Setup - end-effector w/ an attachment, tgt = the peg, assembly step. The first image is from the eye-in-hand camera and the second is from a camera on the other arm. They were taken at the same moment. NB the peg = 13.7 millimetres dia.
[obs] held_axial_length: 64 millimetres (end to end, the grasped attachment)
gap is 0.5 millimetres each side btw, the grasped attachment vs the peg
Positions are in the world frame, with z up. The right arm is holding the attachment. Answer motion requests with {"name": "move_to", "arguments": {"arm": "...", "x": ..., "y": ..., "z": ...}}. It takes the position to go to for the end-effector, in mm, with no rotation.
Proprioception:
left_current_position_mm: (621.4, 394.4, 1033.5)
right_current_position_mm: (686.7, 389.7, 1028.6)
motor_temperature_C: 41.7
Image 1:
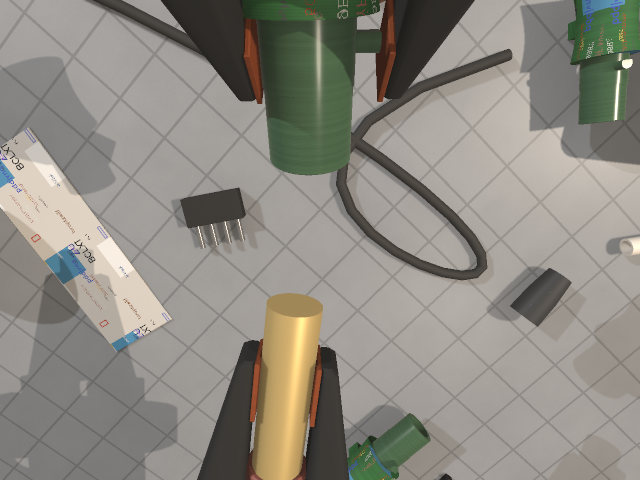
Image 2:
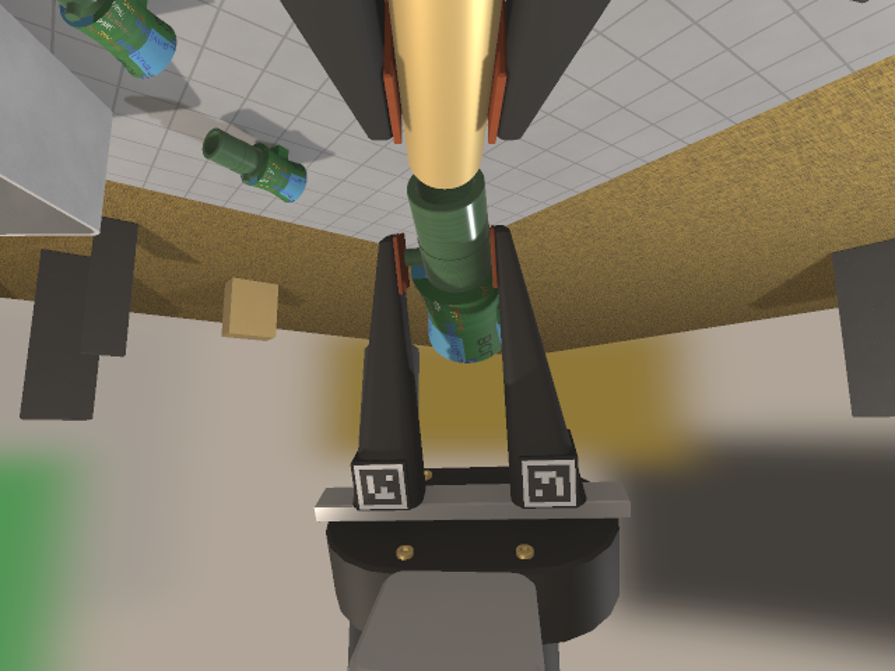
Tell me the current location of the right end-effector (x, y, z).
(686.7, 389.7, 1028.6)

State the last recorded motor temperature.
41.7 C
